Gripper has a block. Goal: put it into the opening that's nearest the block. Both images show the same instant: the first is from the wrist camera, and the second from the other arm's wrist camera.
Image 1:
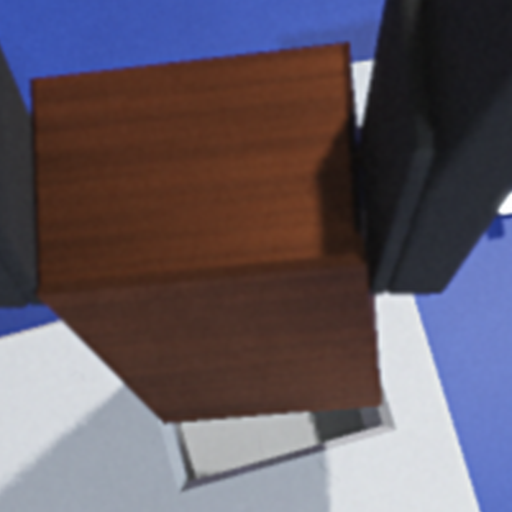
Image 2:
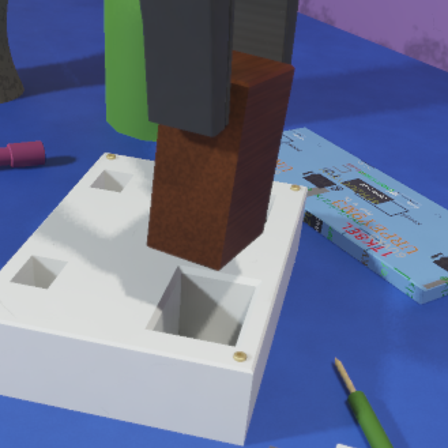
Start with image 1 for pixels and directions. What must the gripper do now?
Swing the block's tail end 6 deg to the right and 2 deg toward the viewer, pivoting on its bottom. Turn it 13 deg anticlockwise, as seen from its tail end. Move the block 2 mm to the left and 1 mm away from the viewer. Then slide it straight in.
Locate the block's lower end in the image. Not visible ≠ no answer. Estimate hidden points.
x=269, y=341
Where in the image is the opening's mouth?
x=264, y=380
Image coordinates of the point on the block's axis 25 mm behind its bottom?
x=242, y=280
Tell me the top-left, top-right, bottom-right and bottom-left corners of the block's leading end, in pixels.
x=163, y=282, x=368, y=263, x=377, y=402, x=170, y=420
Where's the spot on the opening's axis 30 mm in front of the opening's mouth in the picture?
x=255, y=327
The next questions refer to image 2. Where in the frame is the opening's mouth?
x=207, y=303
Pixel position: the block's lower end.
x=207, y=241
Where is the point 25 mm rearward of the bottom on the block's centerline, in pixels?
x=217, y=168
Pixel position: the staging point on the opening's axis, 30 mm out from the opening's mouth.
x=213, y=227
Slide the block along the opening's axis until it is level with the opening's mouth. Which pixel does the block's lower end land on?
x=202, y=305
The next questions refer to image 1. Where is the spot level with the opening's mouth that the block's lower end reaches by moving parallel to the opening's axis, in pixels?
x=275, y=385
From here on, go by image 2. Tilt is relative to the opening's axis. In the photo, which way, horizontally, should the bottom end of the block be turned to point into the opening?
Right
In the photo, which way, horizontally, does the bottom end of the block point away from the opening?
Left
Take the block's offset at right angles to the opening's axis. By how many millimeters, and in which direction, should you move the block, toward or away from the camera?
1 mm away from the camera
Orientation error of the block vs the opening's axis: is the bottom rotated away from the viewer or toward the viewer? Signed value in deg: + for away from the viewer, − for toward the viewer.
-5
